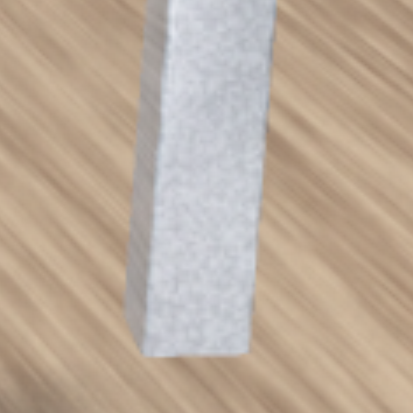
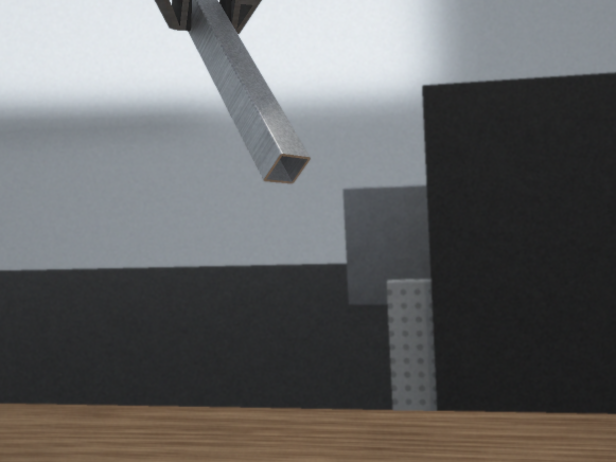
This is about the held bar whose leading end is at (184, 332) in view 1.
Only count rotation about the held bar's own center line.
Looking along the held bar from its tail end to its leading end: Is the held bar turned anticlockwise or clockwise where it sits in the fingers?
anticlockwise
